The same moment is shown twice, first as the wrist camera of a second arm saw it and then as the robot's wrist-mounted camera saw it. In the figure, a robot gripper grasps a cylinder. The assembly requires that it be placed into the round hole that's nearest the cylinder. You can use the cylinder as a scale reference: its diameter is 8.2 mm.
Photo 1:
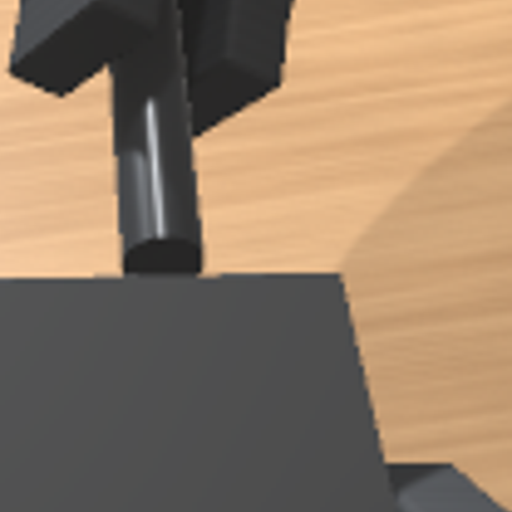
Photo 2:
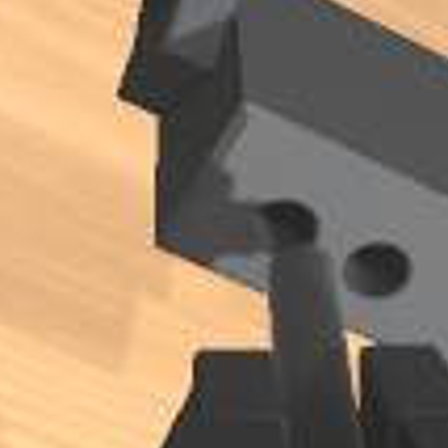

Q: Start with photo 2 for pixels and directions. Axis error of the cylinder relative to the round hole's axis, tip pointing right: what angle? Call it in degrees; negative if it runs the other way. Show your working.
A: Tip at (301, 273)
20 mm back along its center line: (312, 379)
If it were straight, that would be at (315, 385)
The difference has a component of 2.4 px left
At about 9.58 px/mm, that's 2.4 / 9.58 = 0.3 mm
Its rear end leans asin(0.3 / 20) = 1° that way, so its tip points right
So: 1
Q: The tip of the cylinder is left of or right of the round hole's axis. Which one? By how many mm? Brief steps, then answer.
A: Tip at (301, 273), round hole at (282, 231)
Gap along the axis ≈ 10.6 mm
Pushed straight in, it lands at (294, 223)
Its miss has a component of 12.6 px right
Scale that way ≈ 8.1 px/mm
Offset = 12.6 / 8.1 = 1.6 mm
So: Right, 1.6 mm
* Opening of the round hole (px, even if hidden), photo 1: (179, 357)
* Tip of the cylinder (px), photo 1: (163, 264)
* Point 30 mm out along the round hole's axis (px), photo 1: (150, 143)
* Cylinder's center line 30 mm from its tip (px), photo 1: (146, 61)
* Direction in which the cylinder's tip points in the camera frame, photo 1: [-0.01, 0.80, -0.60]
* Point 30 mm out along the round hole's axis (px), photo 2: (301, 389)
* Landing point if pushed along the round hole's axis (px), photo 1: (174, 346)
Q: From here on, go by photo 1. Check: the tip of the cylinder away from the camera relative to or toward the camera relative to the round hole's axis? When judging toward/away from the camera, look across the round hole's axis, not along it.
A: Toward
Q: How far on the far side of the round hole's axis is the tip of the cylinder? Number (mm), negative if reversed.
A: -1.8
